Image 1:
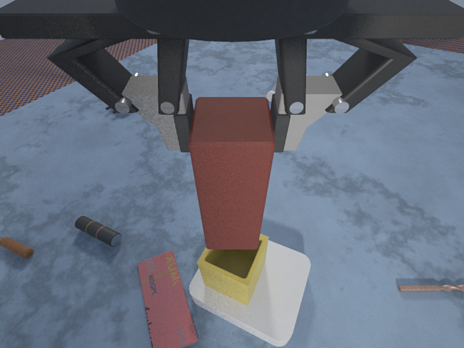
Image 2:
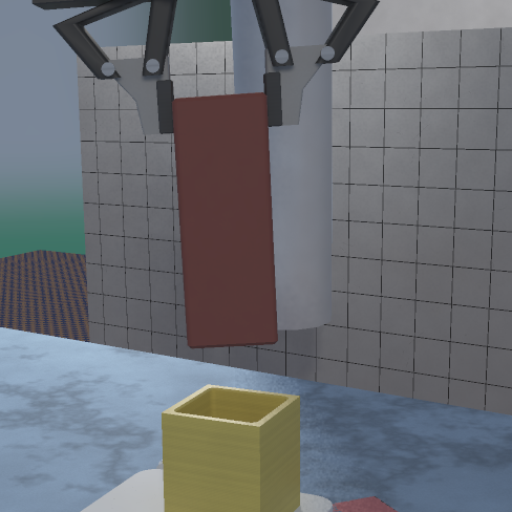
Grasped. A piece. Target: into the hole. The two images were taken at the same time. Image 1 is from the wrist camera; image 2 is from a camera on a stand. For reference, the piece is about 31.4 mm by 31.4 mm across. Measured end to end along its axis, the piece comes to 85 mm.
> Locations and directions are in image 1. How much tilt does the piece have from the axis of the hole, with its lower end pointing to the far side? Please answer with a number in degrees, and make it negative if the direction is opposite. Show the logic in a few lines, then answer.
Lower end at (231, 227)
50 mm back along its center line: (231, 175)
If it were straight, that would be at (228, 174)
The difference has a component of 1.7 px to the near side
At about 1.49 px/mm, that's 1.7 / 1.49 = 1.1 mm
Its tail end leans asin(1.1 / 50) = 1° that way, so its lower end points to the far side
Answer: 1
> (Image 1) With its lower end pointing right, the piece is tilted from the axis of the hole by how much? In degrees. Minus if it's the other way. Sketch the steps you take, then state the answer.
Lower end at (231, 227)
50 mm back along its center line: (231, 175)
If it were straight, that would be at (228, 174)
The difference has a component of 3.8 px right
At about 2.02 px/mm, that's 3.8 / 2.02 = 1.9 mm
Its tail end leans asin(1.9 / 50) = 2° that way, so its lower end points left
Answer: -2
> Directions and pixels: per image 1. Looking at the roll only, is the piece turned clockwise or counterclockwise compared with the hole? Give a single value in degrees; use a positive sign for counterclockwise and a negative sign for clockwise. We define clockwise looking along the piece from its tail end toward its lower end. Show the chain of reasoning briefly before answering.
Across its lower end, its midline runs from (209, 227) to (254, 227)
Matched to the hole, that would run from (212, 218) to (252, 235)
So it's rolled about 25° counterclockwise
Answer: 25
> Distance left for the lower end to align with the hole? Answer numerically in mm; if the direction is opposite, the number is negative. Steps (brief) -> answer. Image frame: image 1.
Lower end at (231, 227), hole at (233, 249)
Gap along the axis ≈ 26.0 mm
Pushed straight in, it lands at (233, 246)
Its miss has a component of 0.3 px left
Scale that way ≈ 1.4 px/mm
Offset = 0.3 / 1.4 = 0.2 mm
Answer: -0.2
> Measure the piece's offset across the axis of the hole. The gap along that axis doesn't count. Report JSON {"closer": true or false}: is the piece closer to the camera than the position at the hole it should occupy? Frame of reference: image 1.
{"closer": false}
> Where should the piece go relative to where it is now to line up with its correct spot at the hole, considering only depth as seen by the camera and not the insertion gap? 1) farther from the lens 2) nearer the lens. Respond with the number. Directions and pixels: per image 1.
2
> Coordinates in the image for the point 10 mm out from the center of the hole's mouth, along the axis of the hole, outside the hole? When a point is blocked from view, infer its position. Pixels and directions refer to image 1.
(233, 242)
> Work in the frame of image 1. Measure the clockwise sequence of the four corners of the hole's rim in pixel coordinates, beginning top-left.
(224, 223), (262, 239), (245, 279), (203, 260)
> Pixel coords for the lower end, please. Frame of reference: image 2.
(232, 337)
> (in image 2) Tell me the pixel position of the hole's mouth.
(232, 404)
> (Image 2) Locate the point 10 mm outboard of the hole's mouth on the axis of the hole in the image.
(231, 378)
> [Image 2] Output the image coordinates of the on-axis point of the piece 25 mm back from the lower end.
(228, 268)
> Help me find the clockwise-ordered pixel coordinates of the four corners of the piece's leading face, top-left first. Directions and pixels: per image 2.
(192, 330), (270, 326), (274, 344), (190, 348)
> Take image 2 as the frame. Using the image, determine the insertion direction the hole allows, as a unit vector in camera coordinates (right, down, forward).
[0.03, 0.97, 0.23]
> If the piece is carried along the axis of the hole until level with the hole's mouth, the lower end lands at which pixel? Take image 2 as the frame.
(233, 406)
